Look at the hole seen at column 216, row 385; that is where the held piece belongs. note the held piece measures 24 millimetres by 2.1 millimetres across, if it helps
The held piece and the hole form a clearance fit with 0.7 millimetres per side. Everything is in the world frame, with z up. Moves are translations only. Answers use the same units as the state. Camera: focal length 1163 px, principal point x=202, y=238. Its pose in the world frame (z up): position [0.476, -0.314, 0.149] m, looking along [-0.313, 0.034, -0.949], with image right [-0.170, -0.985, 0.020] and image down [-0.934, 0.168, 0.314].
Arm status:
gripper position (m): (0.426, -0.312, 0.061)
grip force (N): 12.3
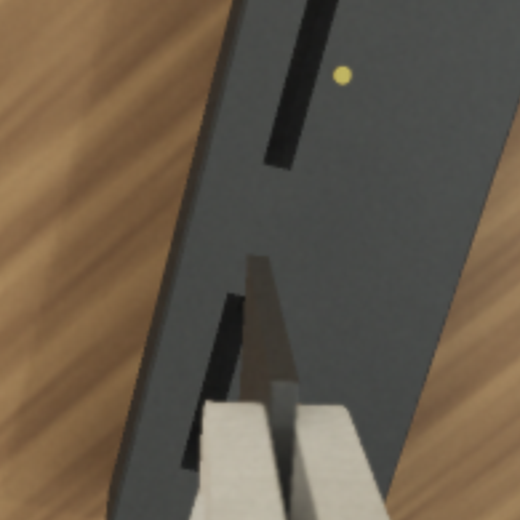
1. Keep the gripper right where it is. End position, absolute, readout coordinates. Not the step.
(0.426, -0.312, 0.061)
